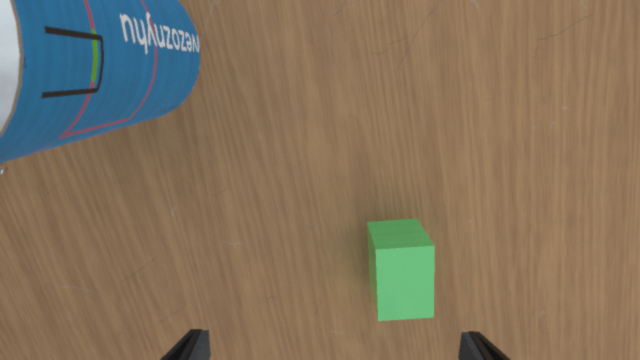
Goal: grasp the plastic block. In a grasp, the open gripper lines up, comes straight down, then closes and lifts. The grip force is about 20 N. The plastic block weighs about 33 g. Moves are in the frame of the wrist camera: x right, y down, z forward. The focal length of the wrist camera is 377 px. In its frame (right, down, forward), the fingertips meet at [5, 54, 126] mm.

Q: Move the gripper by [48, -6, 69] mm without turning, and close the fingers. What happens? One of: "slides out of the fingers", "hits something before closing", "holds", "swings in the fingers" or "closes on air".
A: holds

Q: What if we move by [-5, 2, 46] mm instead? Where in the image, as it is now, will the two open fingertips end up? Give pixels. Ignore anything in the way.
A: [227, 302] and [409, 304]

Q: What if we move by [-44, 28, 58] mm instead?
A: [155, 347] and [326, 349]

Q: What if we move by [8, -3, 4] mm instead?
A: [235, 330] and [477, 332]
